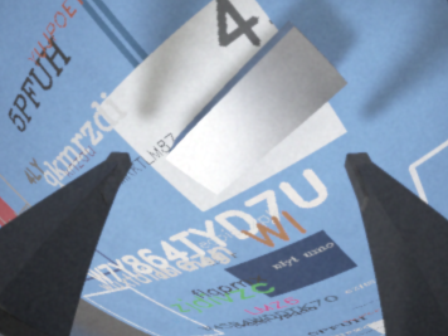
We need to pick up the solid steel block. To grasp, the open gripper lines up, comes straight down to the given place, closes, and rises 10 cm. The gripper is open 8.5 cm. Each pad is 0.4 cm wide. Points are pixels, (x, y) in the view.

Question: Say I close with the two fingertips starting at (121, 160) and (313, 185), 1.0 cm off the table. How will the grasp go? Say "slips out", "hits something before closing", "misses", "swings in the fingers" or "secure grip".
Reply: slips out
